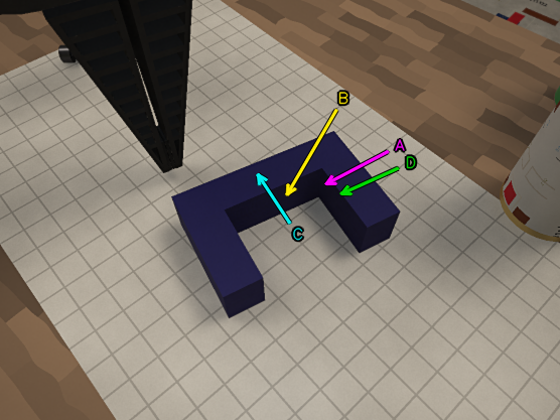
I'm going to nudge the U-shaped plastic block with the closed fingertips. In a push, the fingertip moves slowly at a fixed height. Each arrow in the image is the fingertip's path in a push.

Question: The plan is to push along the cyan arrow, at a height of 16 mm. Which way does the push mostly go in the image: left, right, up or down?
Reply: up

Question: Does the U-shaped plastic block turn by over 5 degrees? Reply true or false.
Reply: false
